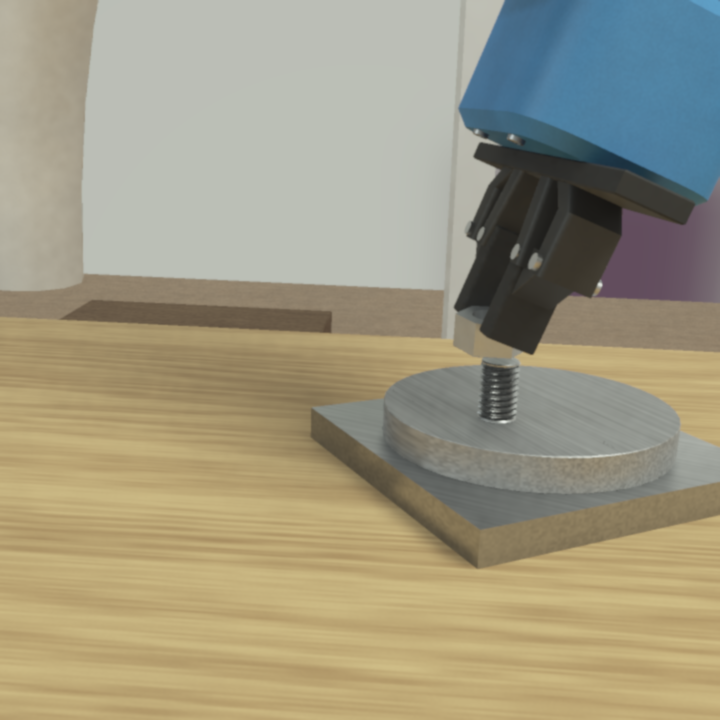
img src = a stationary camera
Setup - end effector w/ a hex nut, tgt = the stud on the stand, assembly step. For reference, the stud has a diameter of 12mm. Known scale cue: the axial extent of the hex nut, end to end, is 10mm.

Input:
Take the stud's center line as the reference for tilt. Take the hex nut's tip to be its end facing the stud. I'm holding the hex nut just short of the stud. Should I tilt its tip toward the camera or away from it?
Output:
Toward the camera.
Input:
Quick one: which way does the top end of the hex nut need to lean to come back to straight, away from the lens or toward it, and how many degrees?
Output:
Away from the lens, 3°
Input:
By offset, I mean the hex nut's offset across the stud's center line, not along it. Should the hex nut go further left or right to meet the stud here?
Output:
right
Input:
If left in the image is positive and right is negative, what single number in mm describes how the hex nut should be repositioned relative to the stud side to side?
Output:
-3.5 mm
